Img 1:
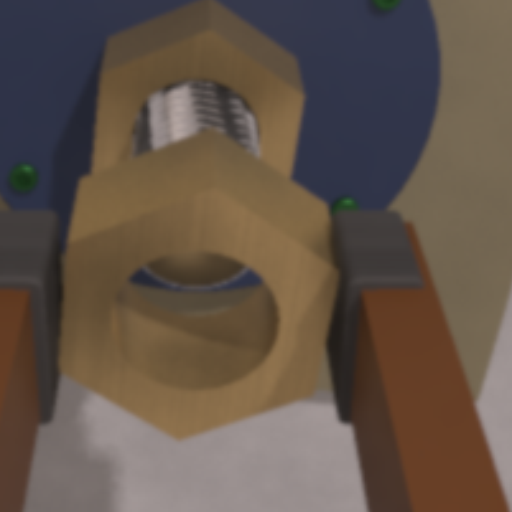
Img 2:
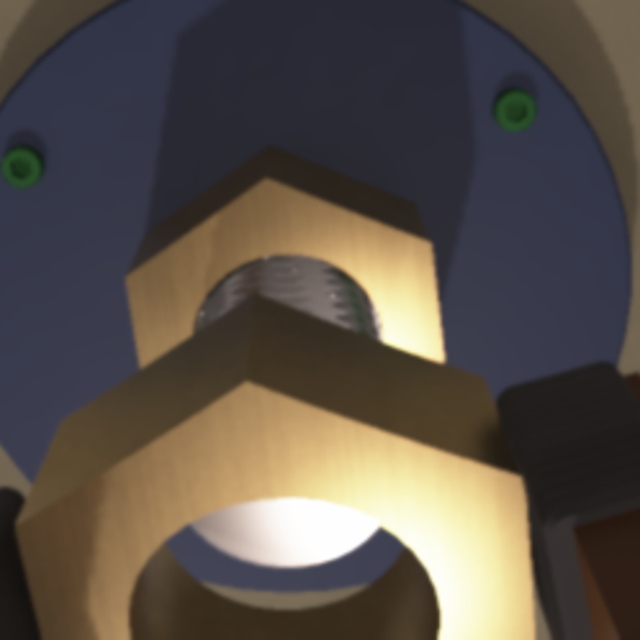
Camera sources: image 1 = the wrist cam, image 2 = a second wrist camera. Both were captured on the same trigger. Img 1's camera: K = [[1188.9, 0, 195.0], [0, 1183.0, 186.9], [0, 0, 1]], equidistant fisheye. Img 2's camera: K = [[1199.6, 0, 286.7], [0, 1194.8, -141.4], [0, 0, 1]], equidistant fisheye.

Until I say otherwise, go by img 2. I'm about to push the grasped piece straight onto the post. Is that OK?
Yes. It's lined up and straight, so guide it straight on.
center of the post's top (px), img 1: (196, 231)
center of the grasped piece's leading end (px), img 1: (195, 252)
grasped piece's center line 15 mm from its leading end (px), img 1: (195, 303)
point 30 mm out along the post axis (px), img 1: (196, 334)
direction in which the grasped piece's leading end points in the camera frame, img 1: [0.00, -0.46, 0.89]
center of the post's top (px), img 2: (286, 475)
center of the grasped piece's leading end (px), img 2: (286, 506)
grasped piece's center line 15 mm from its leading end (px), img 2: (285, 591)
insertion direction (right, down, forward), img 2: [0.01, 0.03, 1.00]
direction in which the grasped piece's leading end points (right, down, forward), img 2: [0.00, 0.03, 1.00]
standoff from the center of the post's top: 6.6 mm
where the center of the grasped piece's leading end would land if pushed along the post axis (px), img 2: (286, 474)
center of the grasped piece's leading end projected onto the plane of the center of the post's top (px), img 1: (195, 231)
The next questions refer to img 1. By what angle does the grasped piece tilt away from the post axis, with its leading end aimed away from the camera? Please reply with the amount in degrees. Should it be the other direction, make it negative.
0
